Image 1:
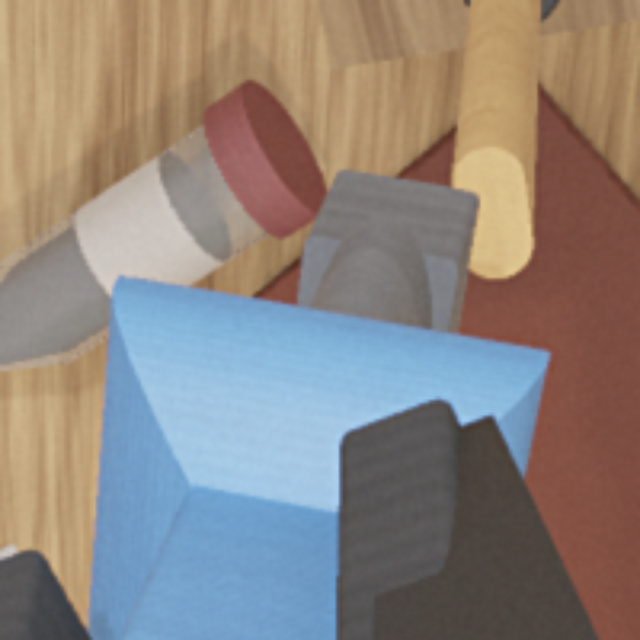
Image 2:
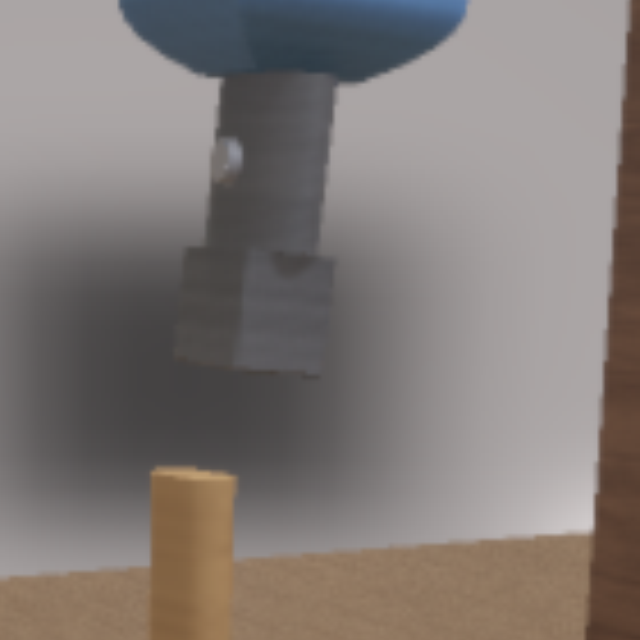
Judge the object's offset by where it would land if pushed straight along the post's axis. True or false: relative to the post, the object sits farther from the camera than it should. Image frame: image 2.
True
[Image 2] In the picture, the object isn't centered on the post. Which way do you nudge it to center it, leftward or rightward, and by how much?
Leftward, 5.8 mm
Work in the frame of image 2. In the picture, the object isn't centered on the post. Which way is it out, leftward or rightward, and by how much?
Rightward, 5.8 mm
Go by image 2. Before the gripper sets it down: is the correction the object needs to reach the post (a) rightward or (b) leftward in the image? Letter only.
b
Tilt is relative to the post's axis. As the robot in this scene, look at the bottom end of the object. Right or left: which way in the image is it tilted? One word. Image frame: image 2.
left
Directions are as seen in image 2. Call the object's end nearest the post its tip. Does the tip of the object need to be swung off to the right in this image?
Yes.
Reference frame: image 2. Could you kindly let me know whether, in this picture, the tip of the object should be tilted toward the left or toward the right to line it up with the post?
The tip should be tilted toward the right.
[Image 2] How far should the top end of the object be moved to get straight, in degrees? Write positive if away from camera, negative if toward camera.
-2°
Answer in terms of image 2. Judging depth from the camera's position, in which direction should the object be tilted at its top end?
Toward the camera's position
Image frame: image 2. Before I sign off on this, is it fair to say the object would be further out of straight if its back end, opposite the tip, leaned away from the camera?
Yes
